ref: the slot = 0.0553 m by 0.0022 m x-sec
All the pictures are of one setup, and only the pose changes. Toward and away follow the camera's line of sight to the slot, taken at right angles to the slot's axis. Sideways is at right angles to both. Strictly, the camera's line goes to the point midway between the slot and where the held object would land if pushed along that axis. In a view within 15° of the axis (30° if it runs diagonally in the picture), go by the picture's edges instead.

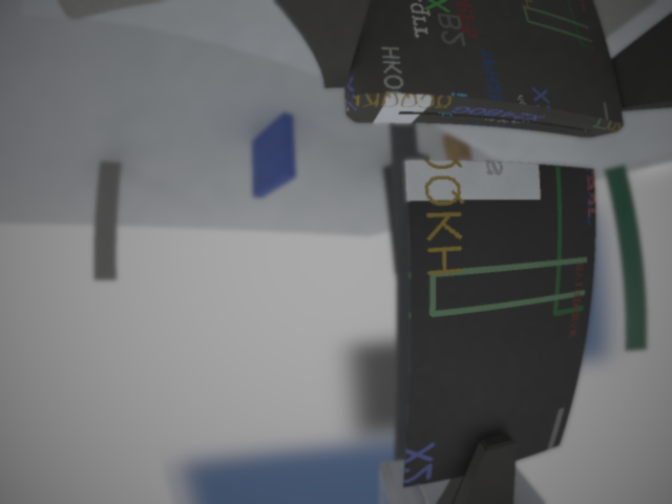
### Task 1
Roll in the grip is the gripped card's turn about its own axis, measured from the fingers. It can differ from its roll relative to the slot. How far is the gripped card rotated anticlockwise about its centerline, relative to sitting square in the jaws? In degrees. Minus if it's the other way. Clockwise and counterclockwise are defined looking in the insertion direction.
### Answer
0
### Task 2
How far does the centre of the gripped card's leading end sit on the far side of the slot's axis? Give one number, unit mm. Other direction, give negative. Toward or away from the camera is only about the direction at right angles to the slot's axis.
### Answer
0.0
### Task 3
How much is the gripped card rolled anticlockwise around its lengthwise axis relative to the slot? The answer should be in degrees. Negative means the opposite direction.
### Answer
0
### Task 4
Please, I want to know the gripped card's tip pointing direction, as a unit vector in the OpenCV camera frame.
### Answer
[-0.05, -0.99, -0.12]
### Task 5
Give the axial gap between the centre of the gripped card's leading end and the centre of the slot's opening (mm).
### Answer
10.2 mm

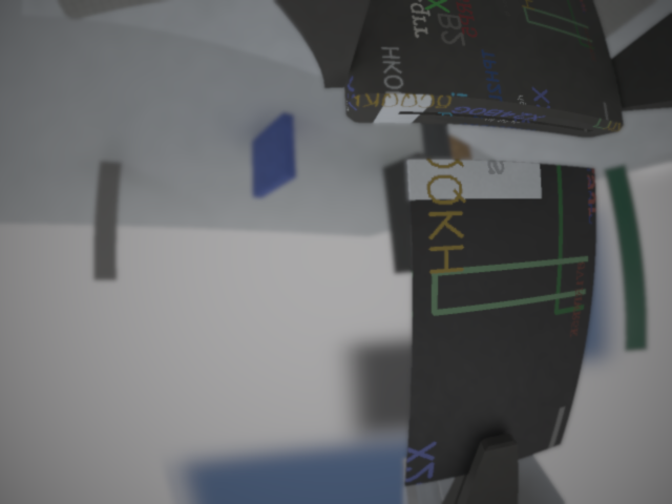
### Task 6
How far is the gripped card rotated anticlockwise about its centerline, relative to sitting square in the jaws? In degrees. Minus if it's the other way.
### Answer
-7
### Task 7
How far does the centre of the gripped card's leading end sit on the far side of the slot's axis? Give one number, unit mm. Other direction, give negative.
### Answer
0.4
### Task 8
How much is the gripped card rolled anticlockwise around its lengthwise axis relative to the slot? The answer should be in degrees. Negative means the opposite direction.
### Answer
0
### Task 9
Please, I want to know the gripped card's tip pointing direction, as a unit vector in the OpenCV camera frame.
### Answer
[-0.05, -0.99, -0.12]
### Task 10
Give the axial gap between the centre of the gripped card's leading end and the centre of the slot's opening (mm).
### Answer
10.0 mm

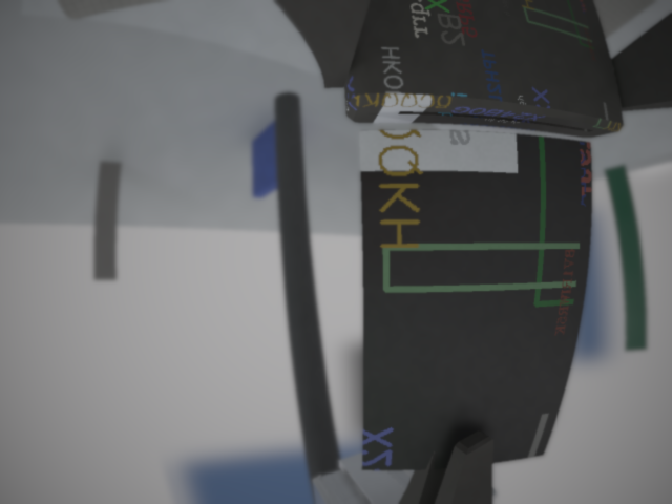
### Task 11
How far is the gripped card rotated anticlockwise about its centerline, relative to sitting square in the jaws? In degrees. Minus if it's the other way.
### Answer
31
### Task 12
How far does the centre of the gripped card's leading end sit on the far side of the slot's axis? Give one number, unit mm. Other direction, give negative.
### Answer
-8.9
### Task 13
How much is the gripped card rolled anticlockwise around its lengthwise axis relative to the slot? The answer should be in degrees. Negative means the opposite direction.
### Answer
10
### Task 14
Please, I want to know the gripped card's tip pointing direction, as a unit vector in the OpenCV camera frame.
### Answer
[-0.03, -0.99, -0.16]
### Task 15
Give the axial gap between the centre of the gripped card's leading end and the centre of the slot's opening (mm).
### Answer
4.5 mm

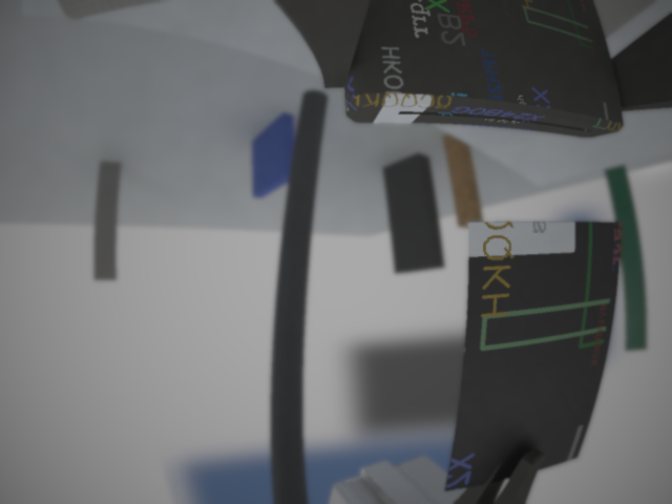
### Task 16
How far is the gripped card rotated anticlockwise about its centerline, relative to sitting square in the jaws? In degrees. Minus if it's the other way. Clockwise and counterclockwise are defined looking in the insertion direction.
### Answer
30
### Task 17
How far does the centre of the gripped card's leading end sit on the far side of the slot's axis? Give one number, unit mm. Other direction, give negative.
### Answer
15.8
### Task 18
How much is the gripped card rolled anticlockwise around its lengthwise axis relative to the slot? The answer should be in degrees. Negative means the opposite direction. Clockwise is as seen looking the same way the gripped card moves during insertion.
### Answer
4
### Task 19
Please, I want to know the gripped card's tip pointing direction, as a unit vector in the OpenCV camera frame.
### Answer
[-0.04, -0.99, -0.10]
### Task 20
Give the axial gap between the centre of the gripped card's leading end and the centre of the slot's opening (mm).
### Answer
24.4 mm

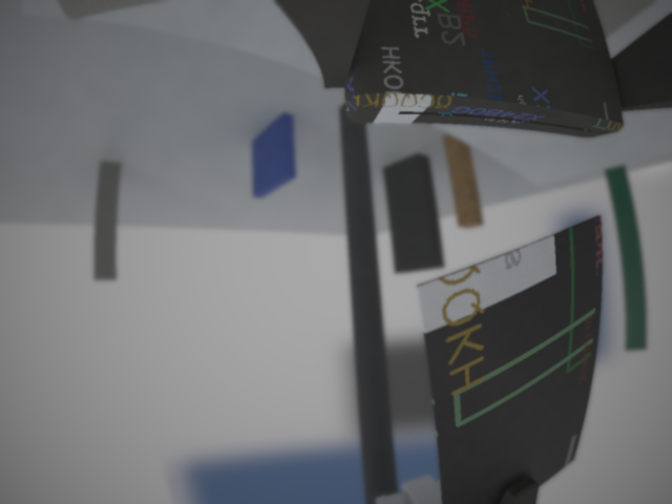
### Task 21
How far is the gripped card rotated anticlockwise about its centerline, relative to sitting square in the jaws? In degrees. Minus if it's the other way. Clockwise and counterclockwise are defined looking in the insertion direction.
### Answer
0
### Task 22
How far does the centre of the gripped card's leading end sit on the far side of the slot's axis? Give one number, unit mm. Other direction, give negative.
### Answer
-12.1
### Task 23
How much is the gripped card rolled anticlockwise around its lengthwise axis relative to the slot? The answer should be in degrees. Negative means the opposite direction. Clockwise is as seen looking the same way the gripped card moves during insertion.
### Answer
-11
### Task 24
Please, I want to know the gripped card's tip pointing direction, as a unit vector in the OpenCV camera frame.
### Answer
[-0.23, -0.95, -0.20]
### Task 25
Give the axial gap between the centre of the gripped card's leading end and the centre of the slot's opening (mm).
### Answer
27.3 mm

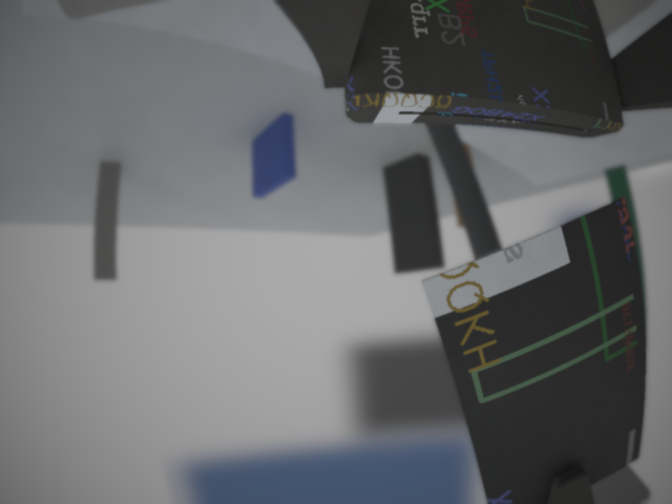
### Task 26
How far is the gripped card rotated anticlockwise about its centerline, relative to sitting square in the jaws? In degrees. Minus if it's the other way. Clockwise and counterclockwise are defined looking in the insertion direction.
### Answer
0
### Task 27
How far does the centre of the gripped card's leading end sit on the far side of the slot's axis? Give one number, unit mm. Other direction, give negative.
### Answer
-5.8
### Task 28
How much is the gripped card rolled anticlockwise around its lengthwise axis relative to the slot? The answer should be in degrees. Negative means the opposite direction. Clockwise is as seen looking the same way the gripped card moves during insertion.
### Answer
12
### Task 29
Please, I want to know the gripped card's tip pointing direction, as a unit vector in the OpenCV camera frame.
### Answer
[-0.37, -0.93, -0.05]
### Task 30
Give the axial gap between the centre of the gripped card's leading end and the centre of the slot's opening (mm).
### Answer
26.6 mm
